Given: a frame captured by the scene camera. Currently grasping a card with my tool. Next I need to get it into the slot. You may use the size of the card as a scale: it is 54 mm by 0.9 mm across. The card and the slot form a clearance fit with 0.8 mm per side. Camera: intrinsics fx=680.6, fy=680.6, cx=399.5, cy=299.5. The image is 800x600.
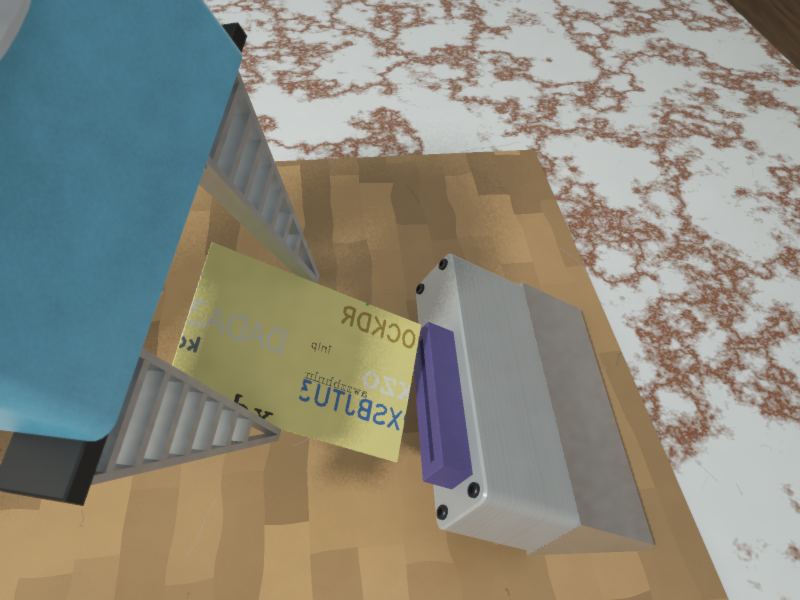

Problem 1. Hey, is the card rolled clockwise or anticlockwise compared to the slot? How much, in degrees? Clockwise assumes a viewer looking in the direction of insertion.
Clockwise, 24 degrees
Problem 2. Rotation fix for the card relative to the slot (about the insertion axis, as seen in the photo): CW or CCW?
CCW
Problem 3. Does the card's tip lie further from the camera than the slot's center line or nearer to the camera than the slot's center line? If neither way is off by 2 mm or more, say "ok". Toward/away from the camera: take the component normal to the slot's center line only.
ok
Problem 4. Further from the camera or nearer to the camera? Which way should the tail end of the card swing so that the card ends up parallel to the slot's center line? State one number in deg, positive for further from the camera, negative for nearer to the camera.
0
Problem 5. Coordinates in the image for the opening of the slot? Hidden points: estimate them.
(425, 395)
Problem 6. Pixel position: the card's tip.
(409, 390)
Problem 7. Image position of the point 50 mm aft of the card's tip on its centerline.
(289, 349)
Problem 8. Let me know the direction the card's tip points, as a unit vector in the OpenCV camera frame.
[0.84, 0.34, 0.43]
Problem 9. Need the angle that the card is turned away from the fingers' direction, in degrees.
38 degrees
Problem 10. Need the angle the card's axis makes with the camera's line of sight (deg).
61 degrees
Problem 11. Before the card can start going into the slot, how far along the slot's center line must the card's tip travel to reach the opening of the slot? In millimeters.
6.3 mm
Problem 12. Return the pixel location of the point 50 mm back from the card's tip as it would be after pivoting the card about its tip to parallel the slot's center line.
(289, 349)
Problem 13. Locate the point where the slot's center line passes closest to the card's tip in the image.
(411, 390)
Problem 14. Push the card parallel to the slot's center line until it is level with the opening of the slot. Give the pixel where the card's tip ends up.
(423, 395)
